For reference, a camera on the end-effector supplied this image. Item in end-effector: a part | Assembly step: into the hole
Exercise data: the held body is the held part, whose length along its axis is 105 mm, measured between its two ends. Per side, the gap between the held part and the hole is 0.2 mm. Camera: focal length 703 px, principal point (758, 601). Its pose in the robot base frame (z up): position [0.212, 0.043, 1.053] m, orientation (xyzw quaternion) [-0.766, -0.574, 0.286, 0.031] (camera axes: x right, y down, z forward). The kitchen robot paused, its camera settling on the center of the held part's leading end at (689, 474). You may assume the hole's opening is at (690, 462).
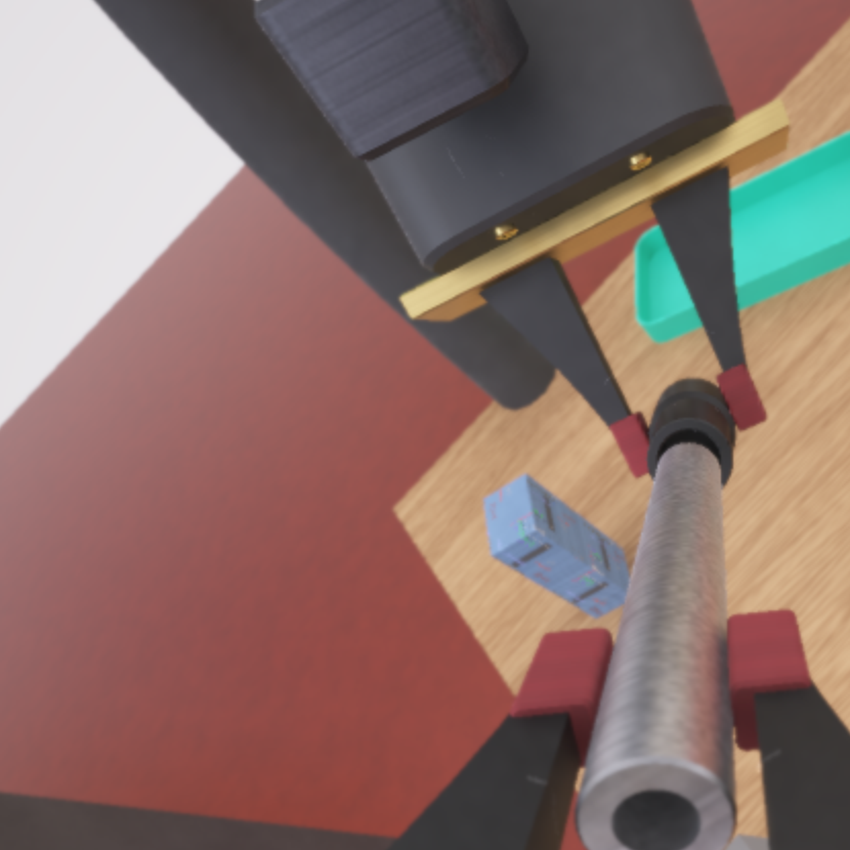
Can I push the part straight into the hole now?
Yes. It's lined up and straight, so push it straight in.

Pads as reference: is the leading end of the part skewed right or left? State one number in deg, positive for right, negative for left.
0

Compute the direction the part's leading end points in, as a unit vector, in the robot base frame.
[-0.82, -0.15, -0.55]

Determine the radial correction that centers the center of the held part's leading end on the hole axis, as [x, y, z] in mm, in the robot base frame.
[0.0, 0.0, 0.0]

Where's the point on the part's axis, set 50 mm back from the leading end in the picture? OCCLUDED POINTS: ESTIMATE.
(680, 566)

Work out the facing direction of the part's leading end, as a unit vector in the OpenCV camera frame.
[-0.06, -0.45, 0.89]

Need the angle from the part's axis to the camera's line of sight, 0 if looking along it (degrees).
16 degrees

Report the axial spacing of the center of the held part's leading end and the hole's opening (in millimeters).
10.3 mm

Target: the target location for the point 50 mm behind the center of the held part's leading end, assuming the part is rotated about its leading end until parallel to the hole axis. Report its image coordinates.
(680, 566)

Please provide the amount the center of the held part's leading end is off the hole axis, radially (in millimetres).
0.0 mm
